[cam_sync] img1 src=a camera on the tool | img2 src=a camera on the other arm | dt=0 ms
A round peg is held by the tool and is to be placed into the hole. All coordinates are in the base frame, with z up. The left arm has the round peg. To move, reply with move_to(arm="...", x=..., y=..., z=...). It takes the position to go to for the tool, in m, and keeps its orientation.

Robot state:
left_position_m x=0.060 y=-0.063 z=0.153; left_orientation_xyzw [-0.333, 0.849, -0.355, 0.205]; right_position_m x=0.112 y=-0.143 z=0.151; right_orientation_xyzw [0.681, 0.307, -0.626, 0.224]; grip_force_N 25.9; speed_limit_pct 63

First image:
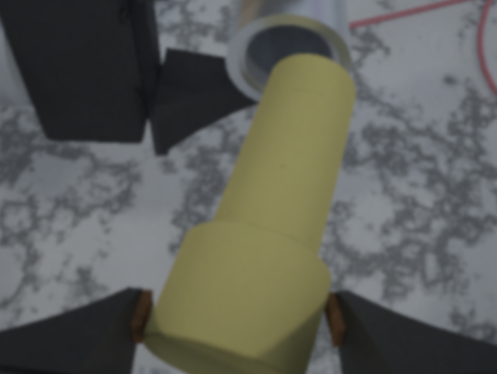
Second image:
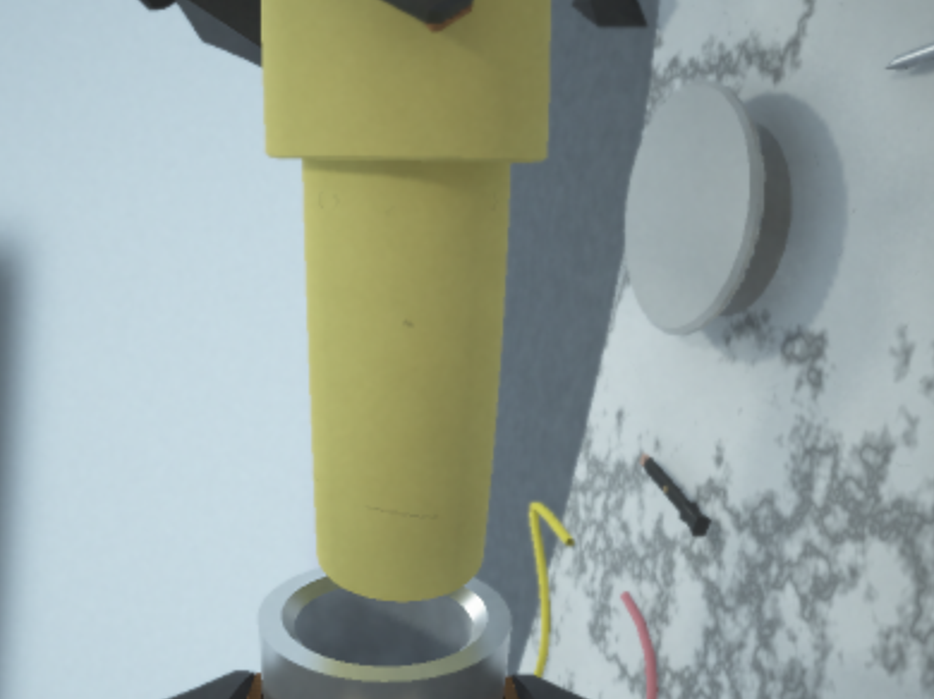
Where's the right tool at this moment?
x=0.112 y=-0.143 z=0.151

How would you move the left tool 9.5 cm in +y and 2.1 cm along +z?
move_to(arm="left", x=0.060, y=0.032, z=0.174)
